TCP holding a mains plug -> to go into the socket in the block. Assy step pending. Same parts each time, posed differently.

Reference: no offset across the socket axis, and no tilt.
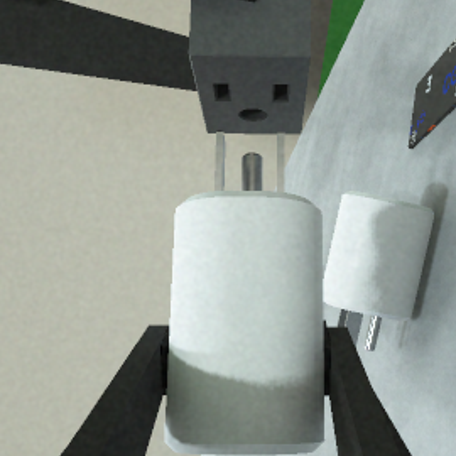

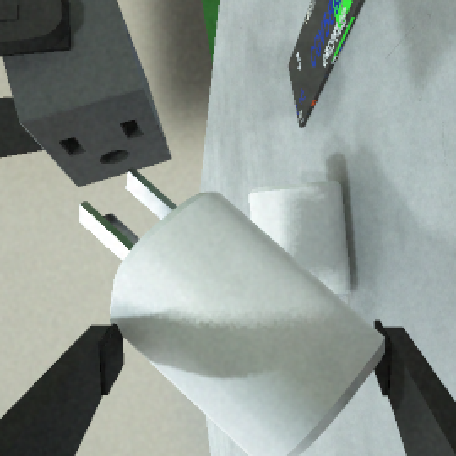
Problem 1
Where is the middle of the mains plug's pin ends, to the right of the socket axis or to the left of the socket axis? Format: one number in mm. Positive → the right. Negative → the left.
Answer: -4.1
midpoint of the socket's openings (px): (108, 147)
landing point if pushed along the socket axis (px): (89, 153)
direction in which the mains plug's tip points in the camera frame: [-0.75, -0.65, 0.13]

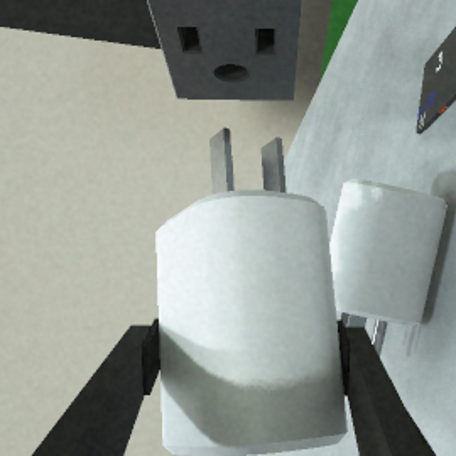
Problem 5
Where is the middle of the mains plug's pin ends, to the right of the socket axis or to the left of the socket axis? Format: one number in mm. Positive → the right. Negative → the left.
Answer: 1.3
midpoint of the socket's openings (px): (230, 57)
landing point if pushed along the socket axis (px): (234, 126)
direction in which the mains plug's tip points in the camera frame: [-0.08, -0.97, 0.24]

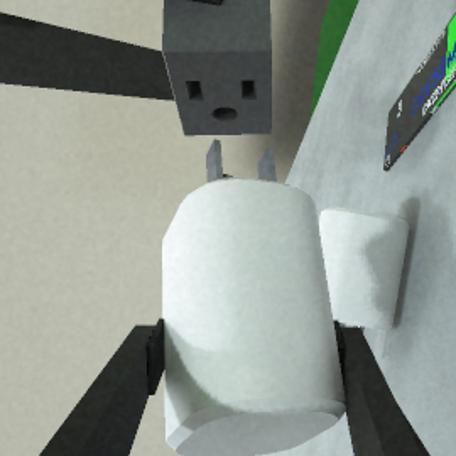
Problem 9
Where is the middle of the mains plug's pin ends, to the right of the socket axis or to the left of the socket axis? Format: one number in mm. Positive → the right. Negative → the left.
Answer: 2.0
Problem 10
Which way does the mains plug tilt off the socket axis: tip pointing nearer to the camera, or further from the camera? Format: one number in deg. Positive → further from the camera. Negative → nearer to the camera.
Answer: 10
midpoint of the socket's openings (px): (223, 101)
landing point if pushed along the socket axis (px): (231, 101)
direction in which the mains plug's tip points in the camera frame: [-0.11, -0.87, 0.48]

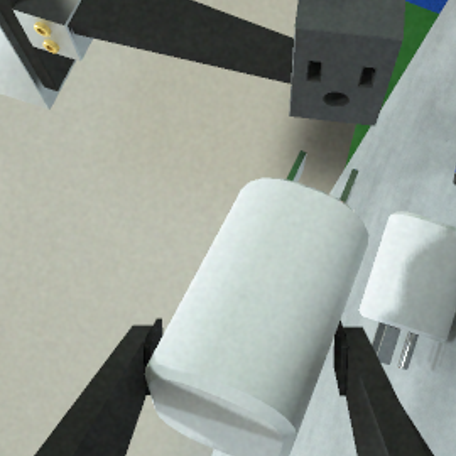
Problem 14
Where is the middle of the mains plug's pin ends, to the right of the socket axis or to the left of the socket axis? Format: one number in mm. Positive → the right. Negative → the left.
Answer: -1.0
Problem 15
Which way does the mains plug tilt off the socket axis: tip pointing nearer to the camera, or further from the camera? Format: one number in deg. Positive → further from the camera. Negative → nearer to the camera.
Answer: 14
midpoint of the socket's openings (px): (338, 86)
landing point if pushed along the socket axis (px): (333, 96)
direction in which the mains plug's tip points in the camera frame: [0.35, -0.77, 0.53]

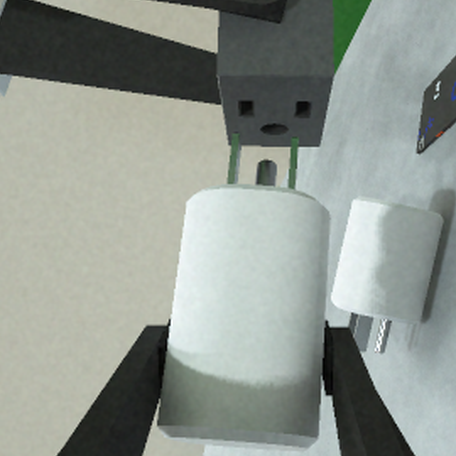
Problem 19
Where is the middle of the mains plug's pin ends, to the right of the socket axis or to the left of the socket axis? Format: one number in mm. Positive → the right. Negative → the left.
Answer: -1.7
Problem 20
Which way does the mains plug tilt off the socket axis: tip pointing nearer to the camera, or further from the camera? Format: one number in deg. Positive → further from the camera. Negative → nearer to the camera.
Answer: 6
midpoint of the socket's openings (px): (274, 119)
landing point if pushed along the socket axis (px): (267, 116)
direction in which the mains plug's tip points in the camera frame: [0.07, -0.94, 0.34]

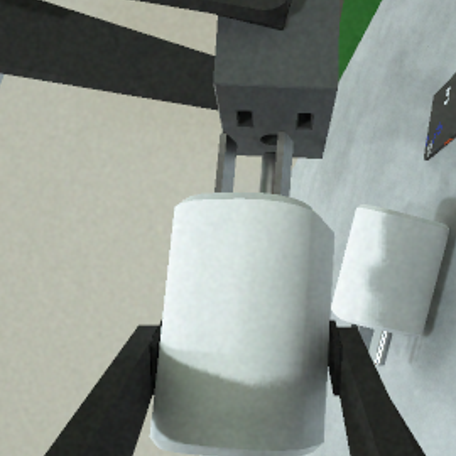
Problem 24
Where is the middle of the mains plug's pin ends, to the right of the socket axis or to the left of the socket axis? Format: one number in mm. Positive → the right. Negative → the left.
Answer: -2.1
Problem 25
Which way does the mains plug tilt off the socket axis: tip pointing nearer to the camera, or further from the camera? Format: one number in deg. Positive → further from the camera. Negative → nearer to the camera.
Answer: -1
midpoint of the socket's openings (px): (274, 129)
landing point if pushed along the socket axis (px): (265, 129)
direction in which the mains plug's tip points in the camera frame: [0.07, -0.97, 0.22]

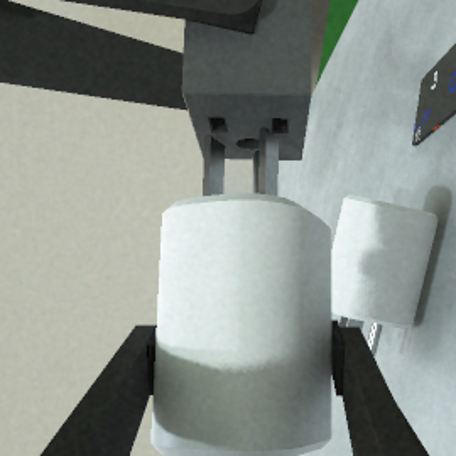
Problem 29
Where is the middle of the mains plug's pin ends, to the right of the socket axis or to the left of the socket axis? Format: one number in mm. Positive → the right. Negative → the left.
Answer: 0.5
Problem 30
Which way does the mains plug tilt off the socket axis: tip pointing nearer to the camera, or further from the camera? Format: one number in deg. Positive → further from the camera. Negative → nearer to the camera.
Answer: 0
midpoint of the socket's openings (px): (250, 134)
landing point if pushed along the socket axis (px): (252, 140)
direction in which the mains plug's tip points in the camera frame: [0.01, -0.98, 0.20]
